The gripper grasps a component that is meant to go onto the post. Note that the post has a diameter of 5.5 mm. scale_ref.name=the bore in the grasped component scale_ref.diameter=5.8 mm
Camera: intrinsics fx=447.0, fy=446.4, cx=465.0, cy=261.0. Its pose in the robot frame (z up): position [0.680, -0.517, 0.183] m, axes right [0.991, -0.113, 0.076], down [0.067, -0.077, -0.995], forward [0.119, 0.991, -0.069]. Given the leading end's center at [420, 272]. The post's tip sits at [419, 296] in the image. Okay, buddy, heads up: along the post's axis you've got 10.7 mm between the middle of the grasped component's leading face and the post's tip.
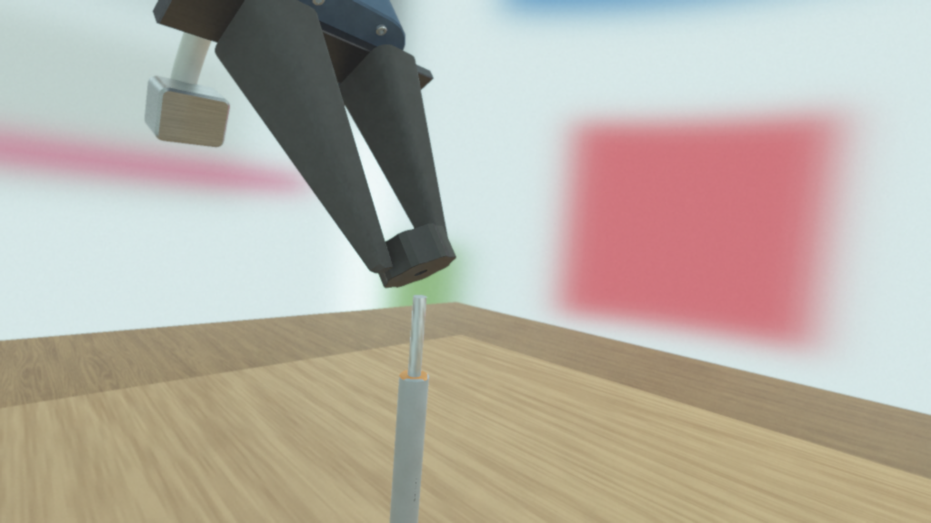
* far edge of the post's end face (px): [420, 295]
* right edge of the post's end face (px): [426, 296]
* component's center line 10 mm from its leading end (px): [411, 250]
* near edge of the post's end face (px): [419, 298]
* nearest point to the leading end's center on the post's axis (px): [421, 270]
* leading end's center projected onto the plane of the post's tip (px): [418, 299]

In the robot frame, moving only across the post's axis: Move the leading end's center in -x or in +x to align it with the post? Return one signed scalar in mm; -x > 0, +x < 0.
-0.4

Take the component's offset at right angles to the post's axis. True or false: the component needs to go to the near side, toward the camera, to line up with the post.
False

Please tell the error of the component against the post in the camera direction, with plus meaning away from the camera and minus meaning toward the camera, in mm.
-5.2 mm

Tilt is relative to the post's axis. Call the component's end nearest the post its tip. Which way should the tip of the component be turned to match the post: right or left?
Left

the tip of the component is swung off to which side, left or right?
right

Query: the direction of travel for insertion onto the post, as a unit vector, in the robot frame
[0.00, 0.08, -1.00]

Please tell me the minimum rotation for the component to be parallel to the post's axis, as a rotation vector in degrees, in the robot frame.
[21, 26, 2]

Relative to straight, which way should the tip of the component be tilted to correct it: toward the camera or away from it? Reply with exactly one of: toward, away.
away

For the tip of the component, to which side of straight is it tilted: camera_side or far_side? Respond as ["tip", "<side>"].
["tip", "camera_side"]

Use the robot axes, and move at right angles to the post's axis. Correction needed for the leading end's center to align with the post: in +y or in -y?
+y
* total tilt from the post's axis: 34 degrees
